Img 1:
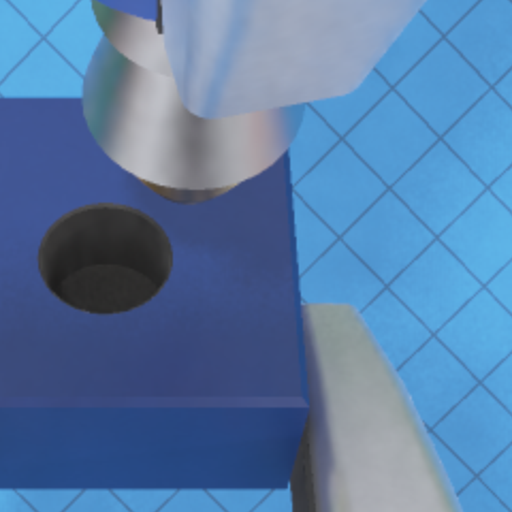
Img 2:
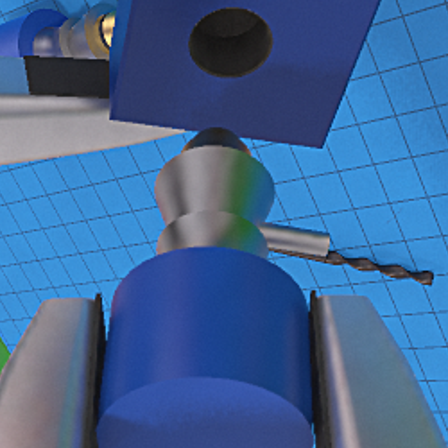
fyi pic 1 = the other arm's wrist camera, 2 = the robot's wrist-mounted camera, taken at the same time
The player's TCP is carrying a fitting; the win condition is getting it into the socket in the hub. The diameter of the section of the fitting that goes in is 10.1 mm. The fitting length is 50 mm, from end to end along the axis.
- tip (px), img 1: (188, 167)
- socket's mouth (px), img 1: (105, 257)
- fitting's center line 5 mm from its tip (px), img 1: (190, 130)
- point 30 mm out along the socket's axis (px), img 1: (99, 6)
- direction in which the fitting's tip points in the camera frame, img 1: [0.01, 0.40, 0.92]
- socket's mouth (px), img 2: (230, 43)
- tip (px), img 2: (216, 146)
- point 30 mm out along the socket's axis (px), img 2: (248, 191)
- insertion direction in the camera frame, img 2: [-0.07, -0.79, 0.61]
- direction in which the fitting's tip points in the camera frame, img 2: [0.02, -0.77, 0.64]
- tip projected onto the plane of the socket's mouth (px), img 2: (210, 80)
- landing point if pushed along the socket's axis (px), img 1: (181, 271)
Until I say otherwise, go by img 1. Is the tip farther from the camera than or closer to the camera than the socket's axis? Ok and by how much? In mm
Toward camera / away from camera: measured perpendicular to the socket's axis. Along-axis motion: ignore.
1.3 mm closer
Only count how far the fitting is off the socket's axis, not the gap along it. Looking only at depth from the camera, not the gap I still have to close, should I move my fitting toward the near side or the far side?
Toward the far side.
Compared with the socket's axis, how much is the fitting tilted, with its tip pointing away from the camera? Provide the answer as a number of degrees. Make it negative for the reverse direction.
5
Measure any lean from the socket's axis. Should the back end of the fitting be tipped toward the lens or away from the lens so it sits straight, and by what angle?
Away from the lens, 5°
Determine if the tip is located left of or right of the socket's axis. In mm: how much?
6.8 mm right
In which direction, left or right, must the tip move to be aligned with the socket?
left
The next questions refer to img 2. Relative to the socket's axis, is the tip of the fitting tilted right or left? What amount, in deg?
5° right
